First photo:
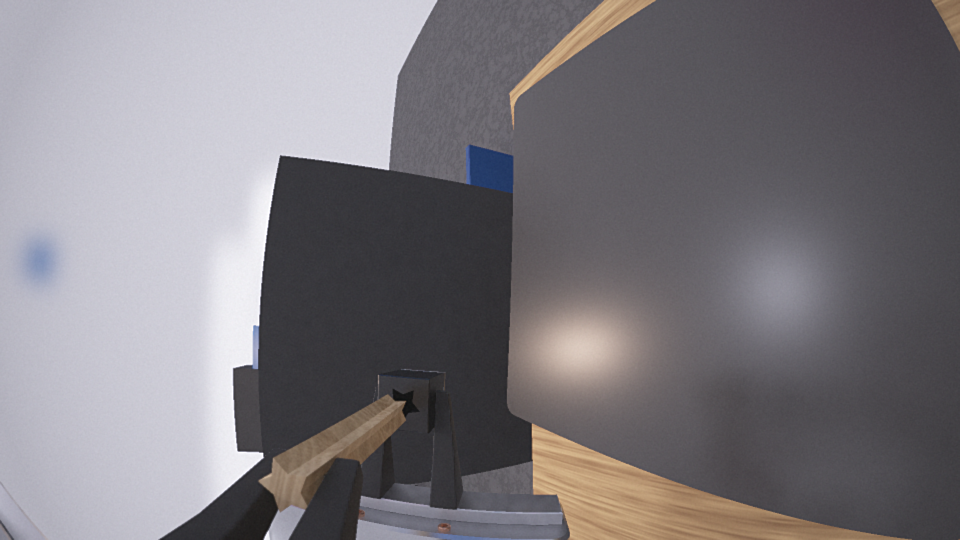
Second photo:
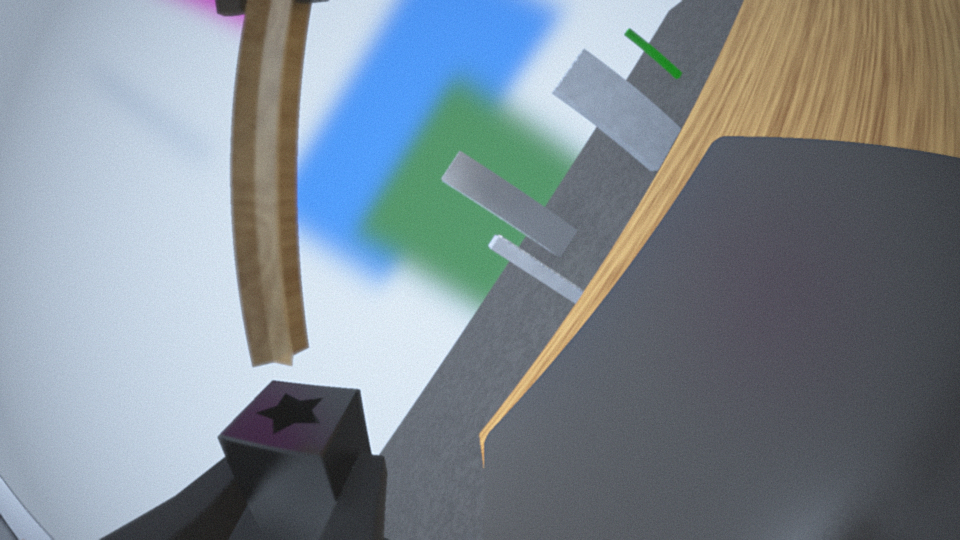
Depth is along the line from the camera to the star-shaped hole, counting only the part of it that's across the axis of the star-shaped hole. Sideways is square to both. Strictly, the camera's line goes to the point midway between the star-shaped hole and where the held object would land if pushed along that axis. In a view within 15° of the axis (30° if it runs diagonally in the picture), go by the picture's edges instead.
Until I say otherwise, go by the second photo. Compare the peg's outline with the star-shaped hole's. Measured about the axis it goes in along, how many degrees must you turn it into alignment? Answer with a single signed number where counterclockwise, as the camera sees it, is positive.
+17 degrees
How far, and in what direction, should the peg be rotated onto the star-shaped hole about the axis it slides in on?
17 degrees counterclockwise
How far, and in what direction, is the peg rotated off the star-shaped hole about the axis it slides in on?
17 degrees clockwise
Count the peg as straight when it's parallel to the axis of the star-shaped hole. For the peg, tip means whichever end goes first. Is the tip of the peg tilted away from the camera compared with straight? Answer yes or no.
yes
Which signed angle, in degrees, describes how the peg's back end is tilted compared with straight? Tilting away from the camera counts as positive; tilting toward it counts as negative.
-3°
